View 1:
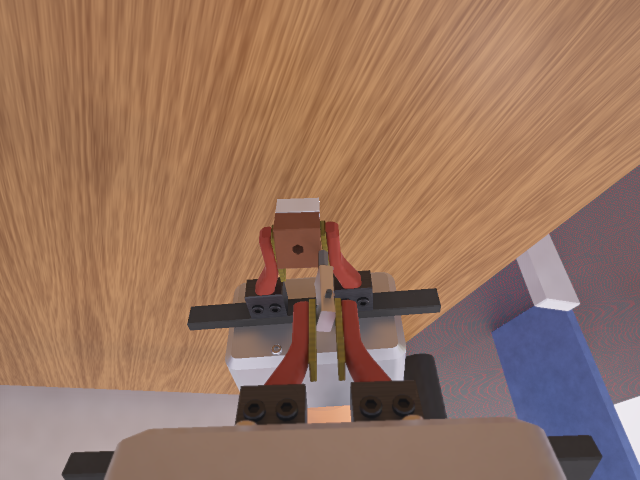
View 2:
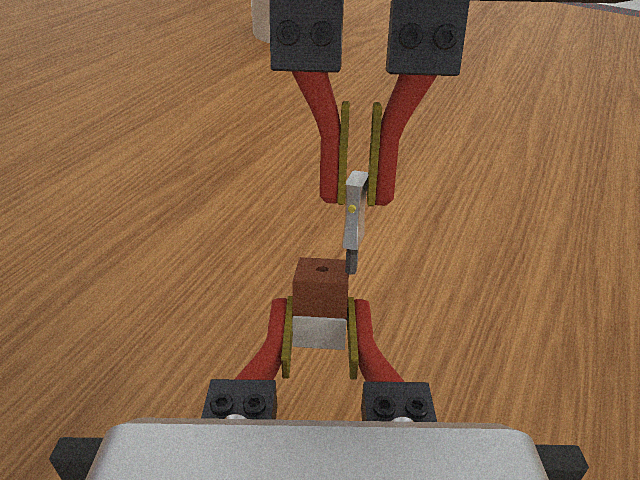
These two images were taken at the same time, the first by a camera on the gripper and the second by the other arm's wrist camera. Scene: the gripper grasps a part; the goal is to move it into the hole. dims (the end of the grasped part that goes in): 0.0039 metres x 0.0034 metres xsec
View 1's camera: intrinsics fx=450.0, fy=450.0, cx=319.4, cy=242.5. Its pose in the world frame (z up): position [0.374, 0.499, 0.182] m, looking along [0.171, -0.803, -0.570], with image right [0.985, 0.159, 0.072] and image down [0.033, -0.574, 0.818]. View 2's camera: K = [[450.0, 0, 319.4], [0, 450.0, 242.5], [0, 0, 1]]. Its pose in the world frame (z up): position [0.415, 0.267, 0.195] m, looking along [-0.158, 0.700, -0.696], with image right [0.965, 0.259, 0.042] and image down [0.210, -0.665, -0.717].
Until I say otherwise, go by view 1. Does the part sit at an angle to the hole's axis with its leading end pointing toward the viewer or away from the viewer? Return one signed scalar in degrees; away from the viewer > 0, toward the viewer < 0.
-9.4
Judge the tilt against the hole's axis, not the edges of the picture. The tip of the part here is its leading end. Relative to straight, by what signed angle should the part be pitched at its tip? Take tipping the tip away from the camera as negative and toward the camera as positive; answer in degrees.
-9.4°
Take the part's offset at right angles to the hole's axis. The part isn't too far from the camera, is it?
Yes, it is.
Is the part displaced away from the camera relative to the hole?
Yes
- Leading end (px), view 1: [322, 253]
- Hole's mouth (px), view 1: [297, 249]
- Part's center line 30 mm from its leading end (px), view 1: [325, 317]
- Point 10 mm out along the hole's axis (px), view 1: [297, 265]
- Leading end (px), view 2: [351, 271]
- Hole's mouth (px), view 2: [322, 269]
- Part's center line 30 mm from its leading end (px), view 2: [357, 183]
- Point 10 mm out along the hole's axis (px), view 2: [323, 239]
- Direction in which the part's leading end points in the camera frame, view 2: [-0.02, 0.85, 0.52]
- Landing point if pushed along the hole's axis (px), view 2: [350, 272]
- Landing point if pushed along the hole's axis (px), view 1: [322, 252]
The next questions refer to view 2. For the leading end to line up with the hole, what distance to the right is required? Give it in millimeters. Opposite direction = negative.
-9
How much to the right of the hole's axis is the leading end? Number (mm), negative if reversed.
9
